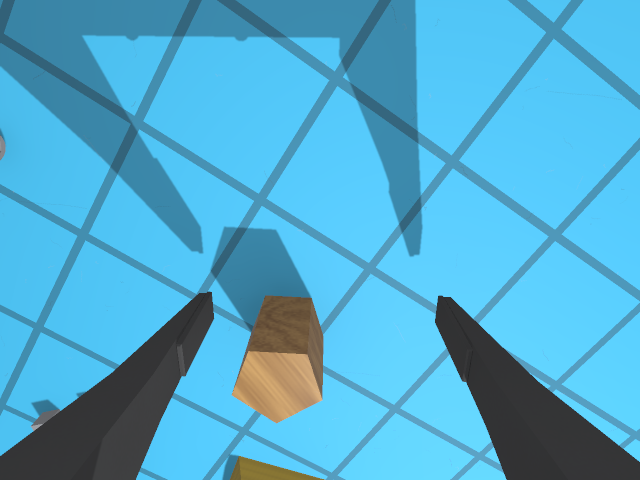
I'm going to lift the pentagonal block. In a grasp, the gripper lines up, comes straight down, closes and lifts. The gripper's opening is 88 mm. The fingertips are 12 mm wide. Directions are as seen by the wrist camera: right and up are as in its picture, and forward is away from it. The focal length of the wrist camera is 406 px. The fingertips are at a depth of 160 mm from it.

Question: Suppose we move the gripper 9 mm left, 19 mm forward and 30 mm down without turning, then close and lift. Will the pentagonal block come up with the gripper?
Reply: No

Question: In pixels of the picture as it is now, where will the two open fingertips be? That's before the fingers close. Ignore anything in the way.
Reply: (204, 365) and (402, 368)

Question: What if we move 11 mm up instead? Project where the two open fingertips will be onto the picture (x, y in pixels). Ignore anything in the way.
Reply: (213, 278) and (436, 281)
